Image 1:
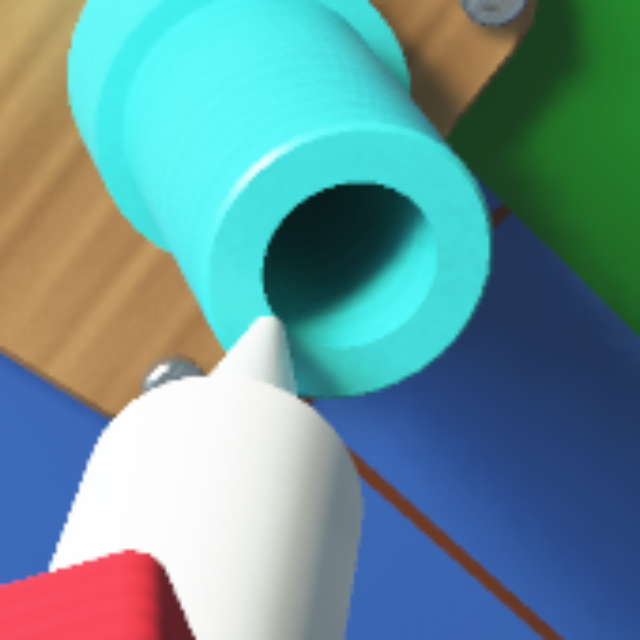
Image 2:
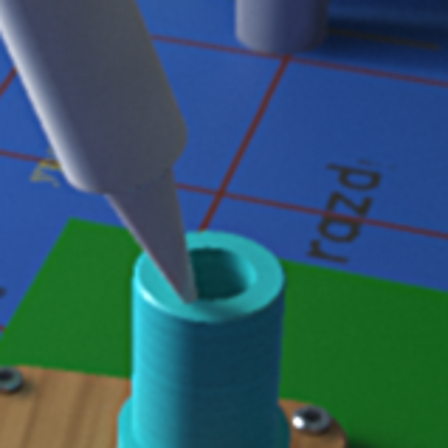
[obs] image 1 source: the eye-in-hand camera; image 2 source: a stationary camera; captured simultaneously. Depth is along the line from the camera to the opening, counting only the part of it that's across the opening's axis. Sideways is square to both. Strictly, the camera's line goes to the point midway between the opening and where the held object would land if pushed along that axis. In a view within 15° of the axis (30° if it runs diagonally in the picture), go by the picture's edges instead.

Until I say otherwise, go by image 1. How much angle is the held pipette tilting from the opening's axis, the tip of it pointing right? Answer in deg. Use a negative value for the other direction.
15

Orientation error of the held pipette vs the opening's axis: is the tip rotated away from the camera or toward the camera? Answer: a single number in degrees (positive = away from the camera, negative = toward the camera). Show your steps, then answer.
Tip at [268, 330]
30 mm back along its center line: [216, 529]
If it were straight, that would be at [394, 554]
The difference has a component of 95.7 px toward the camera
At about 15.03 px/mm, that's 95.7 / 15.03 = 6.4 mm
Its tail end leans asin(6.4 / 30) = 12° that way, so its tip points away from the camera
Answer: 12

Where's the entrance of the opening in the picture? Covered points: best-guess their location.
[349, 265]

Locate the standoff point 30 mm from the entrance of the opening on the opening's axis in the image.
[489, 479]

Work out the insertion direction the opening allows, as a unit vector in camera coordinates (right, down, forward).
[-0.19, -0.43, 0.88]

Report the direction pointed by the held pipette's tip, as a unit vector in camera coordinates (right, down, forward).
[0.15, -0.39, 0.91]

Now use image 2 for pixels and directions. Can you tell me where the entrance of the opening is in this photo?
[209, 273]

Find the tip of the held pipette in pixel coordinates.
[188, 298]

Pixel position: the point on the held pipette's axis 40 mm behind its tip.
[90, 67]

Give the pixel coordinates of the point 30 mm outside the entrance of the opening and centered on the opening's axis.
[217, 80]

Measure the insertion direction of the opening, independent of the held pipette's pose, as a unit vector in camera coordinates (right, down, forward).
[0.06, 0.85, 0.52]

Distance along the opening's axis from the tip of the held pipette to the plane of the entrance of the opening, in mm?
0.5 mm

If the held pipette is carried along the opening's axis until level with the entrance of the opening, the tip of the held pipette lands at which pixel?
[188, 301]

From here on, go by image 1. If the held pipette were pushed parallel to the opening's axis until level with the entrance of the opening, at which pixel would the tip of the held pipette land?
[266, 327]

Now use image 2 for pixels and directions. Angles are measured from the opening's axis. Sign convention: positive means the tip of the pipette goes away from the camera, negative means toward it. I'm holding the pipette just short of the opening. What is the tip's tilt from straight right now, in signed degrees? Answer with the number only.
8

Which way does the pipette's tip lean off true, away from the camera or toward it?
Away
